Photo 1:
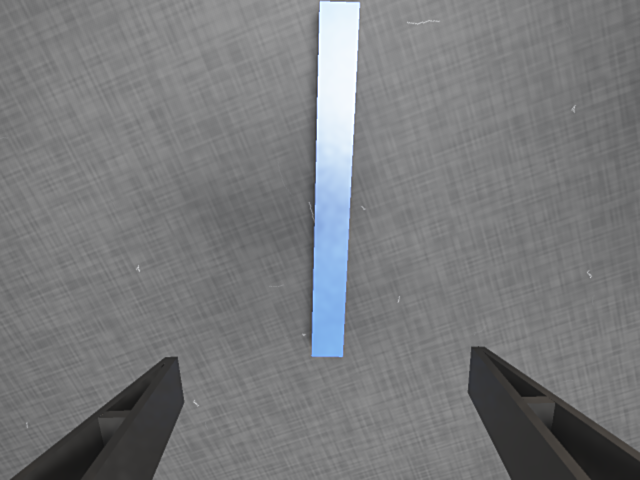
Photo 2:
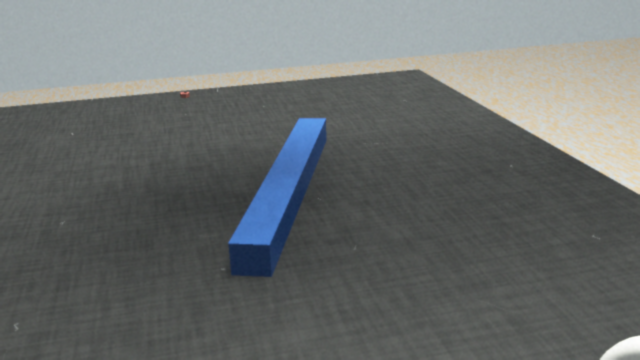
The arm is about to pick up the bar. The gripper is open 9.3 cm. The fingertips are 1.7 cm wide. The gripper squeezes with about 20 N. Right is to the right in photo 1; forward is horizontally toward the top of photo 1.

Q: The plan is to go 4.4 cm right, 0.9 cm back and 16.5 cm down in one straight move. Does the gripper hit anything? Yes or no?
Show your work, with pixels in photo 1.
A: Path of the gripper's tip: (325, 374) to (381, 248)
Height above the table: 19.2 cm to 2.6 cm
Nothing is in the way.
Answer: No
